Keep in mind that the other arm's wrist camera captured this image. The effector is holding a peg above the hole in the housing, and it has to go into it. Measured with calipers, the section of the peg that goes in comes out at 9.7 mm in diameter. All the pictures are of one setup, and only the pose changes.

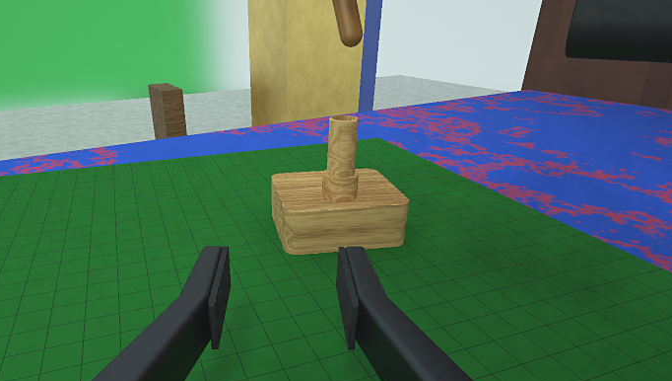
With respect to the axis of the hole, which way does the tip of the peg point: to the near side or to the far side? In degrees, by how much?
11° to the near side
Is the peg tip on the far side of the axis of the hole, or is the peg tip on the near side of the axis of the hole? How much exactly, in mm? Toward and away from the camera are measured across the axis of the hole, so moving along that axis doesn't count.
0.2 mm to the near side
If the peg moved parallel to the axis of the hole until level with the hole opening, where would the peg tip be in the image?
(348, 118)

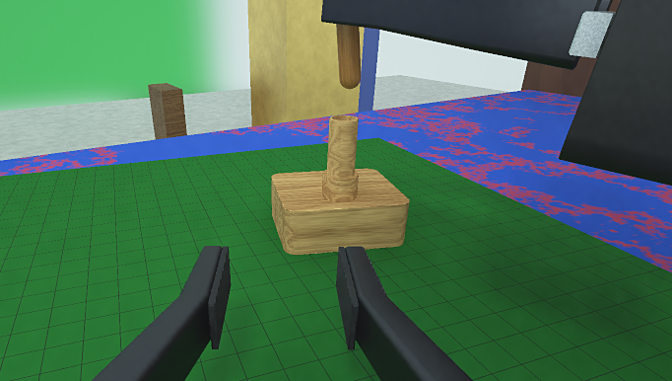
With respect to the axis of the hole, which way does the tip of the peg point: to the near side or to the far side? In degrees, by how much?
1° to the near side
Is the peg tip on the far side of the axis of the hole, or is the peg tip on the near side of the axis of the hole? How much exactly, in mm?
4.0 mm to the far side
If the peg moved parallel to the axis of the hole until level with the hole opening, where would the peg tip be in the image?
(348, 116)
